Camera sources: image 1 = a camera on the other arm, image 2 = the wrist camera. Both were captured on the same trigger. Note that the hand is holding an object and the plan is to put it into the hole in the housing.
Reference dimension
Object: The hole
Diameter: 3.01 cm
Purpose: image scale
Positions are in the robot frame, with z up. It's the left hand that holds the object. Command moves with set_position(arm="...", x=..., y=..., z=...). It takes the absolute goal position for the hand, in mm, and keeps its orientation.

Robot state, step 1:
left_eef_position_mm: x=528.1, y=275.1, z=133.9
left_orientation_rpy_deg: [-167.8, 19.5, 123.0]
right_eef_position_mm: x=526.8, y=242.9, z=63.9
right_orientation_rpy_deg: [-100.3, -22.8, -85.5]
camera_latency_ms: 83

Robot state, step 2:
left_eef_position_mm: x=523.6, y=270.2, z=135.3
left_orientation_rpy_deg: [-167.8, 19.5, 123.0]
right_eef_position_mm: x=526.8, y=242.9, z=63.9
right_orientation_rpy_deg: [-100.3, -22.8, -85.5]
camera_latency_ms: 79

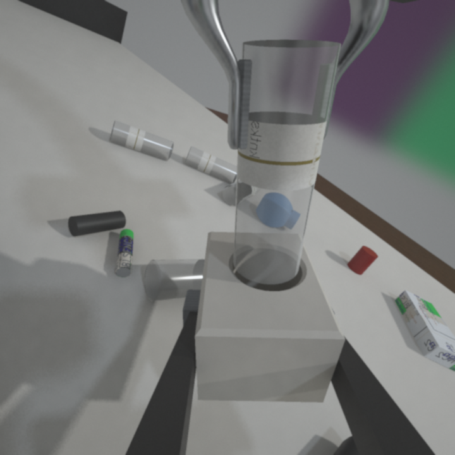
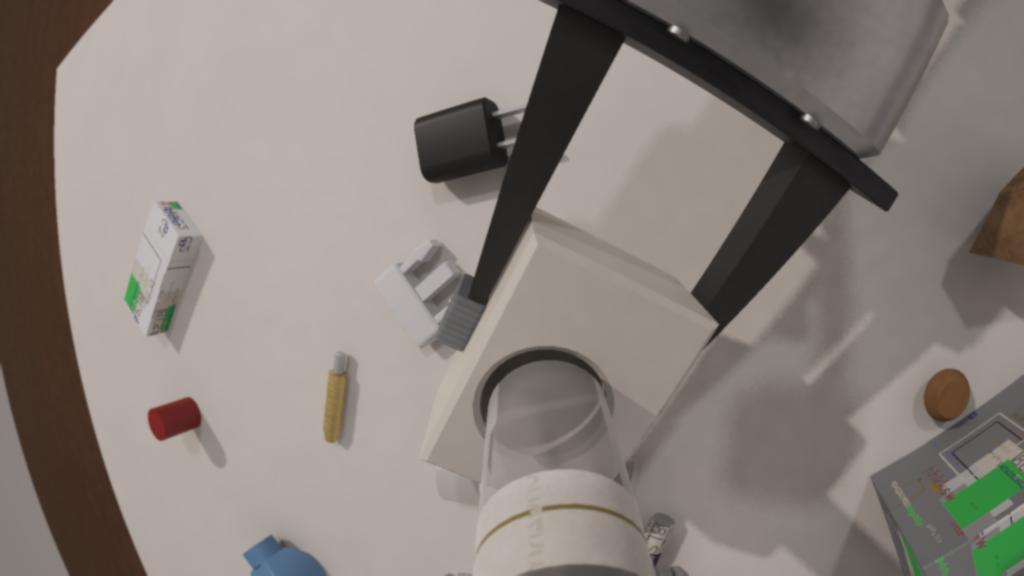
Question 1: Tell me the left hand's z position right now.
135.3

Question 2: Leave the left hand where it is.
set_position(arm="left", x=523.6, y=270.2, z=135.3)

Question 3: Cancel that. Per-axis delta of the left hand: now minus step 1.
x=-4.5, y=-4.9, z=1.4
